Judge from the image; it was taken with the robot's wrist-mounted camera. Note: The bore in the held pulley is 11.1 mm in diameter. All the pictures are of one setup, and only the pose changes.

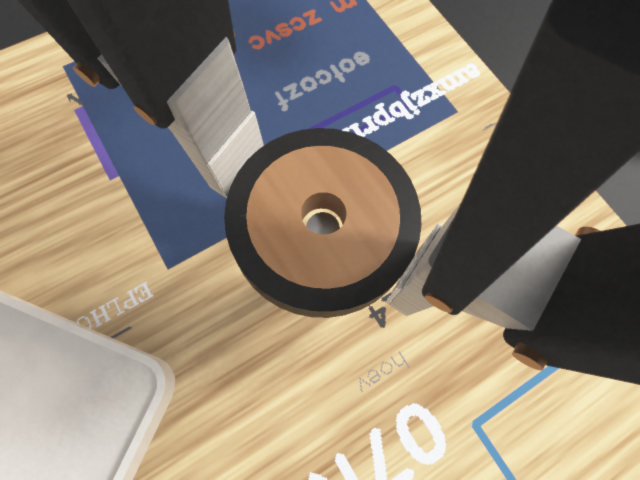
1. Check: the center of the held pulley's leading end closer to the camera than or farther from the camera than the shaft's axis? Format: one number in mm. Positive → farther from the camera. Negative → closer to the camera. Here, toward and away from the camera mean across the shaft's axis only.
-0.7

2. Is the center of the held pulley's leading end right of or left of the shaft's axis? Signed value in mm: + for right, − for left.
-0.2
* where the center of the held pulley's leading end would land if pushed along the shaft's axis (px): (321, 230)
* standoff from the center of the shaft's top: 1.7 mm

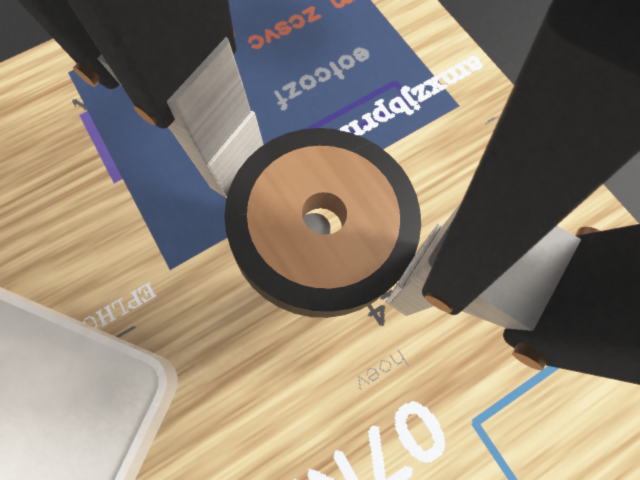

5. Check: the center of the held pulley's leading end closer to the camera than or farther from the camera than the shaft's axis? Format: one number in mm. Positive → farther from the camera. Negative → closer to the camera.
-0.7

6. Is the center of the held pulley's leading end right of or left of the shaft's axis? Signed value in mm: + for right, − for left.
2.0
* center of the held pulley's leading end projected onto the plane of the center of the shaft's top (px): (321, 230)
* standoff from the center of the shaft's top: 2.3 mm

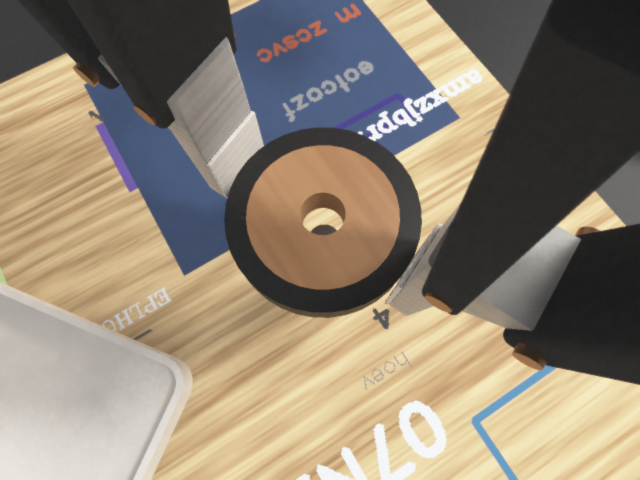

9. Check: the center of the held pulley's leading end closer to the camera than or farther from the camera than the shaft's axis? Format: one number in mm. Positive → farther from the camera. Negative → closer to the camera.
-0.2

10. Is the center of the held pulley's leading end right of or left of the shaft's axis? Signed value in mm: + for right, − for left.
-0.3
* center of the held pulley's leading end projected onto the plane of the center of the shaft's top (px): (323, 239)
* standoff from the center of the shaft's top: 10.7 mm

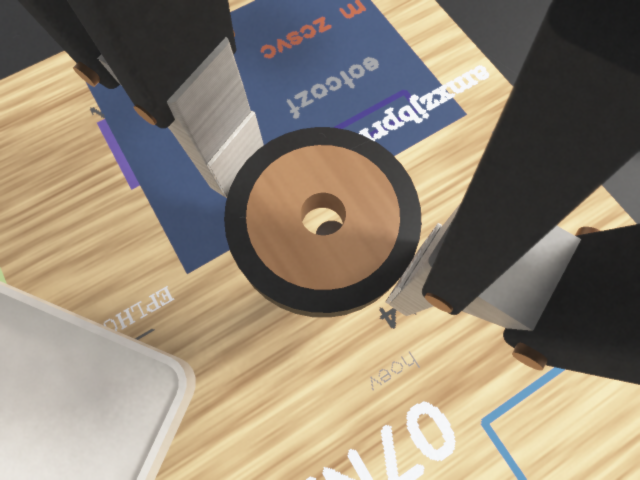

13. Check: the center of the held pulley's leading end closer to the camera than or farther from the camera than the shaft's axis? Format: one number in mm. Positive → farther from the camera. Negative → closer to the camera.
-0.3

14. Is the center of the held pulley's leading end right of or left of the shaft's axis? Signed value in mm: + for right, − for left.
-2.6
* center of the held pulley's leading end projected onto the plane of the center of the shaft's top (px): (322, 236)
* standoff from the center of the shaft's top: 7.6 mm

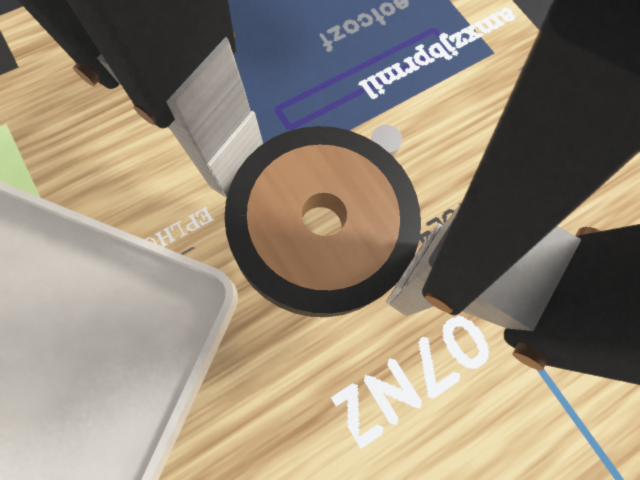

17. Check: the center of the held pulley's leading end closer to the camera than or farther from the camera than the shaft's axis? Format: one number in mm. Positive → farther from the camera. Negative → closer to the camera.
-32.8

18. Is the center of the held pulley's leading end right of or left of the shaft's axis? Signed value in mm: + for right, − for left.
-11.4
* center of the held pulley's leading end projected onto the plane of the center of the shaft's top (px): (320, 230)
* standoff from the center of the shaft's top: 2.8 mm

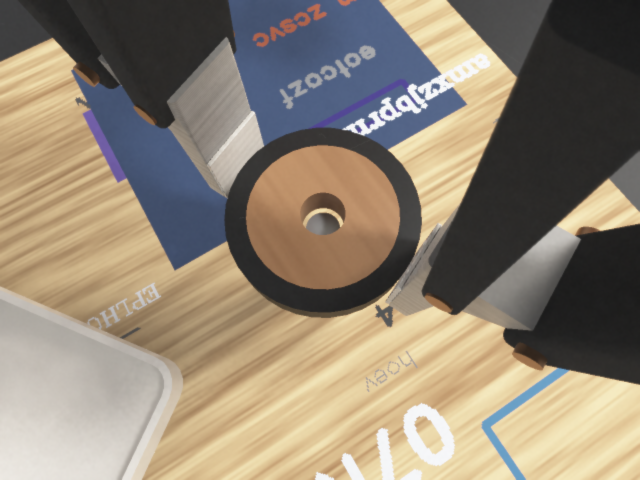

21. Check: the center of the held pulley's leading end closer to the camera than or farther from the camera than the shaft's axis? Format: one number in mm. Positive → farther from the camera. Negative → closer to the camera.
0.0

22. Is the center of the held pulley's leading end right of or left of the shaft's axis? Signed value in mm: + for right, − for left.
0.0
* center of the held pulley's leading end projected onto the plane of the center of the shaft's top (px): (323, 228)
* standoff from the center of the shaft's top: 0.5 mm

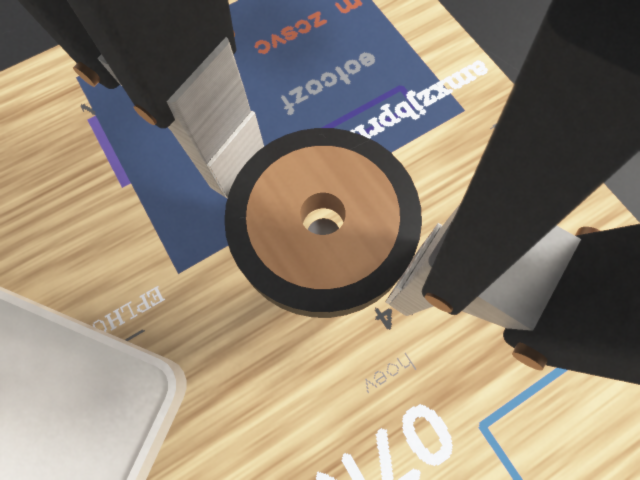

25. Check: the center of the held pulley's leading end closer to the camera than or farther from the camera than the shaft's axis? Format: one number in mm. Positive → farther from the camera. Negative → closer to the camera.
0.4

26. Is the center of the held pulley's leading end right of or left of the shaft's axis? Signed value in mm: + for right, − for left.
-0.1
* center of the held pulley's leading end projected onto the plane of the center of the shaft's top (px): (323, 232)
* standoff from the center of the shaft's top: 3.9 mm

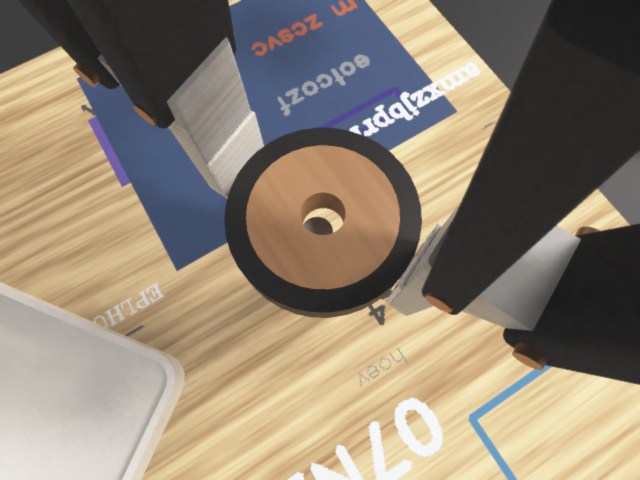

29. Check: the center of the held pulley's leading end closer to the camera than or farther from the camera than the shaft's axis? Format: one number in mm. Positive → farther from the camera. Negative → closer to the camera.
-1.5

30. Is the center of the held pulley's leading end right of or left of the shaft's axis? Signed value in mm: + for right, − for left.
1.7
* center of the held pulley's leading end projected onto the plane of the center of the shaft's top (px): (323, 236)
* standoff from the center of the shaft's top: 7.6 mm
